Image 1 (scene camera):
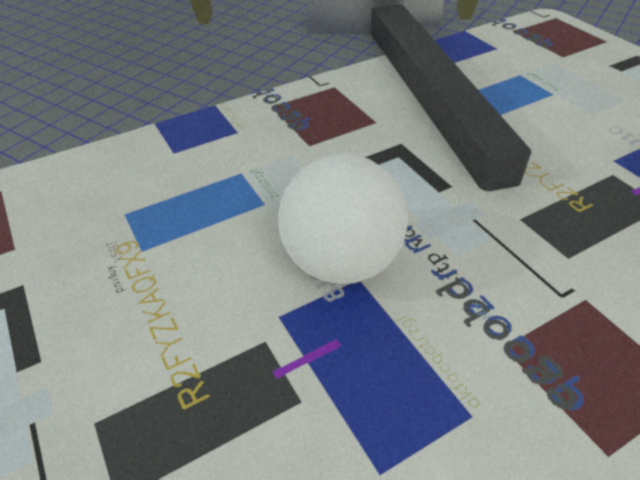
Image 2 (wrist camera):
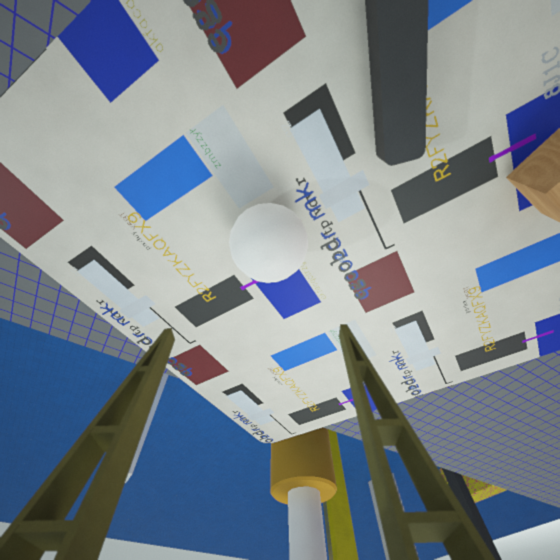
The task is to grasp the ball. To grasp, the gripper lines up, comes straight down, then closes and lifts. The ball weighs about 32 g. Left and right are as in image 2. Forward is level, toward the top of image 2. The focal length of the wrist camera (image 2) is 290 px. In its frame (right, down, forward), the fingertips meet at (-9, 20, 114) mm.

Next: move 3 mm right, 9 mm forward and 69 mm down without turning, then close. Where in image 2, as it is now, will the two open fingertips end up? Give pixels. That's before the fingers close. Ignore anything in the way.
(210, 235) and (324, 232)

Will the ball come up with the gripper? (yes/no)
yes
